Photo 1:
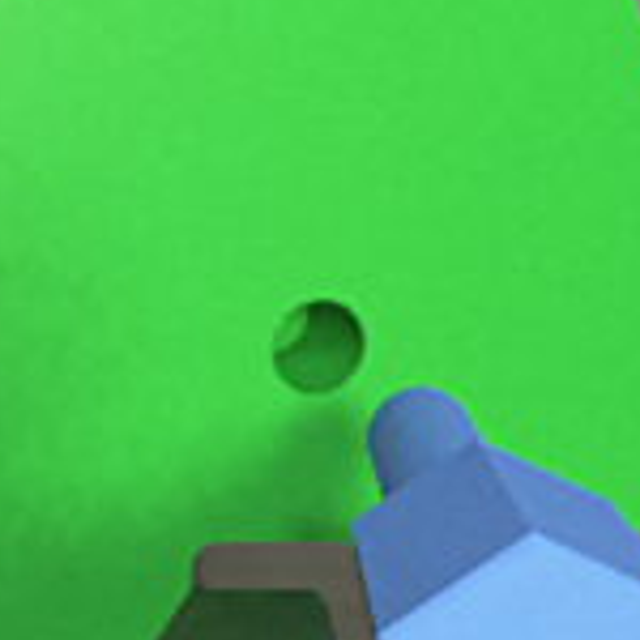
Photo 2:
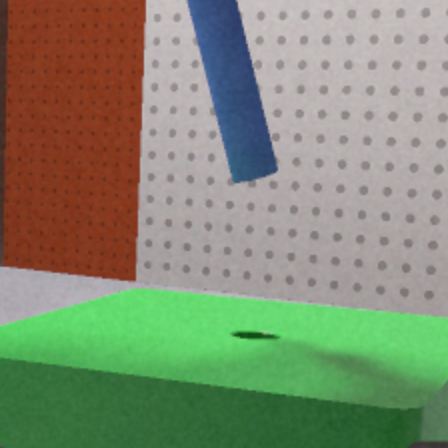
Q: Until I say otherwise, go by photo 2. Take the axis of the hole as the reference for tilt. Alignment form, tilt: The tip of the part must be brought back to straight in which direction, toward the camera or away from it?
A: The tip must be brought back 7° toward the camera.
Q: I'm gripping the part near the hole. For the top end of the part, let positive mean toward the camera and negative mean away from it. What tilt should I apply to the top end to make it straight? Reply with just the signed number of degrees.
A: -7
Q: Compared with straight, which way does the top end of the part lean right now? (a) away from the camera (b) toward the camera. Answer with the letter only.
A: b
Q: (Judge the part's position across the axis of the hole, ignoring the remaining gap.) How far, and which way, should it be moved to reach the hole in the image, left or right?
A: 1.9 mm right
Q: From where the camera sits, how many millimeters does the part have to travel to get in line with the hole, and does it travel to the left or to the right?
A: 1.9 mm, to the right
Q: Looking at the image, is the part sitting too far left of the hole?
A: Yes
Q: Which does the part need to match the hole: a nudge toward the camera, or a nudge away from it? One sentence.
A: It needs a nudge away from the camera.
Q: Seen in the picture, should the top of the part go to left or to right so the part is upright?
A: right
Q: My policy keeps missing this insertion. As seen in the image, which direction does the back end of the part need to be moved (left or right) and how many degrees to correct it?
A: Right, 17 degrees
